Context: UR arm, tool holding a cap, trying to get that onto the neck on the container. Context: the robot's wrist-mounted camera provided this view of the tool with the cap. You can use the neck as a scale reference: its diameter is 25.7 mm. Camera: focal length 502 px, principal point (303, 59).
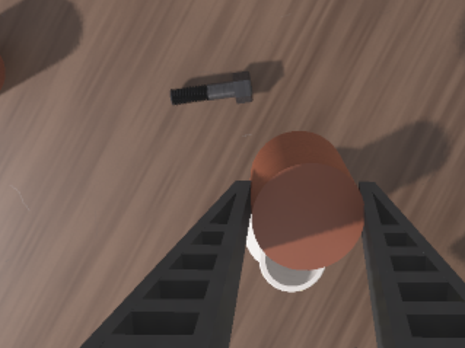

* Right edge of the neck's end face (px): (325, 252)
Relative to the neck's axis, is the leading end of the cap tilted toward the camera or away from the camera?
Toward
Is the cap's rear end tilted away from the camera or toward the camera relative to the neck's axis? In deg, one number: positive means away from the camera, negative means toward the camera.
+7
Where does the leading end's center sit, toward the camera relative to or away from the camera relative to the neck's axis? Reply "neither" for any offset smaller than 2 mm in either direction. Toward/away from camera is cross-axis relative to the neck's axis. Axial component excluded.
Toward
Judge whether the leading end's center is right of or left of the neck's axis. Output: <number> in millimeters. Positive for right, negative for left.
+7
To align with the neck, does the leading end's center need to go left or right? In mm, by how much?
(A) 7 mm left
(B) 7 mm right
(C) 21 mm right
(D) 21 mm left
A
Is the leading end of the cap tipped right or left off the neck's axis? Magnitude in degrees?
Left, 1°
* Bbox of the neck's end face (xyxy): [260, 226, 325, 291]
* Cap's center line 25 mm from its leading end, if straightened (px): (303, 199)
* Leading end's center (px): (297, 175)
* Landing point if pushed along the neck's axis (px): (293, 159)
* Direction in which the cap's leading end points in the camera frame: [-0.12, -0.15, 0.98]
